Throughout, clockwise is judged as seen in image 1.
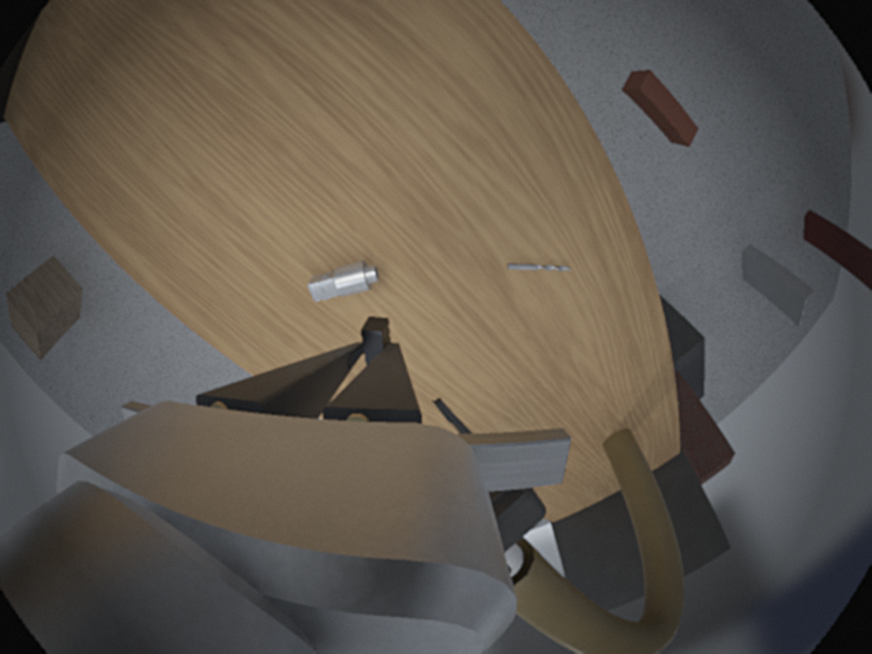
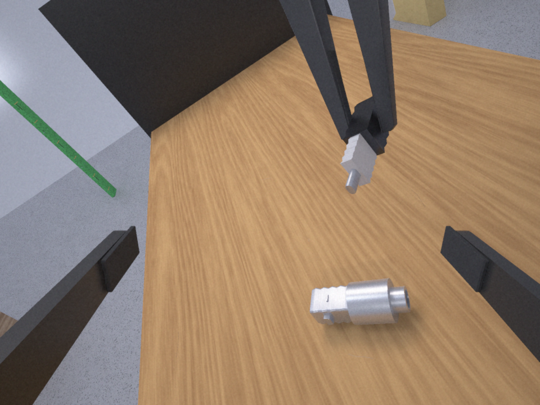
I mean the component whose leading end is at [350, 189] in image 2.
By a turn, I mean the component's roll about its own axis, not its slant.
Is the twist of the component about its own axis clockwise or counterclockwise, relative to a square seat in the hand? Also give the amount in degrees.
Clockwise, 10°
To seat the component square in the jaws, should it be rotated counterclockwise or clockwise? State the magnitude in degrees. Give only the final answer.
Counterclockwise, 10°
